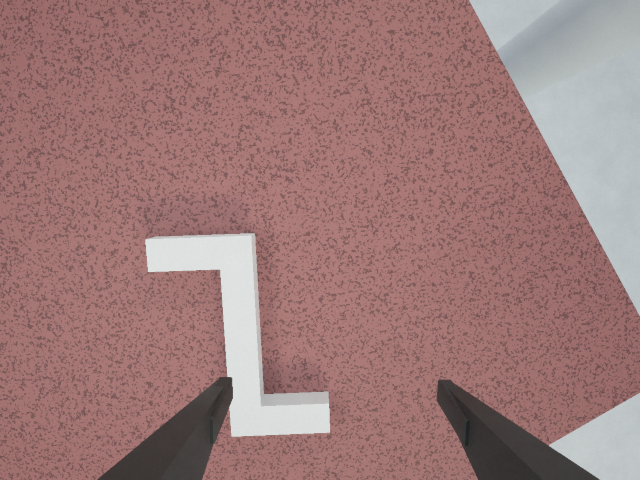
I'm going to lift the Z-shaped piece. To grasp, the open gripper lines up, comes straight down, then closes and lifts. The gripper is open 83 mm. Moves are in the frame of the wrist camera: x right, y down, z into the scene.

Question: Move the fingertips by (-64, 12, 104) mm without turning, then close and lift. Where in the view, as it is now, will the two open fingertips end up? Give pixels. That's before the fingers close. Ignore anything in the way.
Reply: (176, 344) and (297, 345)

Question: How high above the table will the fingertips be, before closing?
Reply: 19 mm

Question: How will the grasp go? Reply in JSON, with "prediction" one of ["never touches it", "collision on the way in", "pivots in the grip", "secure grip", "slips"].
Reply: {"prediction": "never touches it"}

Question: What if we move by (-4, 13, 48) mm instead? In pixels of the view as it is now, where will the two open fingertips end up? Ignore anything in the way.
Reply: (247, 376) and (401, 377)

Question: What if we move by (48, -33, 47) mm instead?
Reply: (344, 290) and (498, 292)
